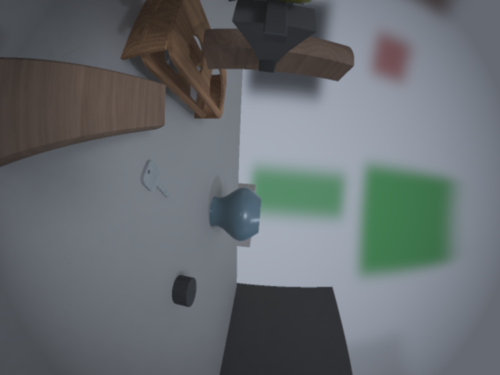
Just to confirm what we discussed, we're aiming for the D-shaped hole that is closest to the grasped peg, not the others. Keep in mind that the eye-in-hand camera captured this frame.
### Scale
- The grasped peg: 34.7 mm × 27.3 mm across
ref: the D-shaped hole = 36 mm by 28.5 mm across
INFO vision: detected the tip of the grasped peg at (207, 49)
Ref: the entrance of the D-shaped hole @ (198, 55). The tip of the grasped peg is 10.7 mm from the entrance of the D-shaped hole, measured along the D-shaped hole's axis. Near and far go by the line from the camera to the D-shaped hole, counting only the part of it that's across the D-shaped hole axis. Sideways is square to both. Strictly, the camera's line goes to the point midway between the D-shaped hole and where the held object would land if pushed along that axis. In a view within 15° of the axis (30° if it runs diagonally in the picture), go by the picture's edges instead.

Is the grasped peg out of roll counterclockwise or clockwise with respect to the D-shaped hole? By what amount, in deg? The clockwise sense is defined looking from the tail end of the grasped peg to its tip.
clockwise, 1.7 degrees
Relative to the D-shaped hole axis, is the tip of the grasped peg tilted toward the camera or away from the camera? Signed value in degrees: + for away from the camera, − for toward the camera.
-7.3
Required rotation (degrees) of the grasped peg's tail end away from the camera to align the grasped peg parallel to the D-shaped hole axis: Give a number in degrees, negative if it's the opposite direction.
-7.3
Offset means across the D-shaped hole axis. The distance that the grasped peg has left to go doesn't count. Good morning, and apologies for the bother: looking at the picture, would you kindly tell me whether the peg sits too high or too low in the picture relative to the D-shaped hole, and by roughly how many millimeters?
Too high, by 4.0 mm
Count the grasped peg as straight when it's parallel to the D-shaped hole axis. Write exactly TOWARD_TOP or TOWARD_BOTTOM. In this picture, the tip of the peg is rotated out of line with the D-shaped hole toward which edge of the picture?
TOWARD_TOP
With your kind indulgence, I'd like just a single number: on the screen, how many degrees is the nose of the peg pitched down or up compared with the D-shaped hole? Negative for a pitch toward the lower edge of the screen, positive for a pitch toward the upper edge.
+2.2°
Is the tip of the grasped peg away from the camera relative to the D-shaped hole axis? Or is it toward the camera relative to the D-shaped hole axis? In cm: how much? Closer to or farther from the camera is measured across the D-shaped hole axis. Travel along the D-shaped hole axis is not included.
Unclear from this view: somewhere between 1.60 cm toward and 0.60 cm toward. I'd look again from closer, or from another side.
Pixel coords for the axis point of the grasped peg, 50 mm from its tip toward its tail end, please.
(272, 51)
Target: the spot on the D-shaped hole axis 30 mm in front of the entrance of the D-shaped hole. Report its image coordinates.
(233, 53)
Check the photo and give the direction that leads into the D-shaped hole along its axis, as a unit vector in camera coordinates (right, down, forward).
[-0.99, -0.08, 0.07]
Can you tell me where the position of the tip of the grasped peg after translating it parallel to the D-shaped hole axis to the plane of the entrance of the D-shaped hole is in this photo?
(194, 51)
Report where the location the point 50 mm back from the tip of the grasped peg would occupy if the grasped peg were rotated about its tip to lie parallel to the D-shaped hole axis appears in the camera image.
(273, 49)
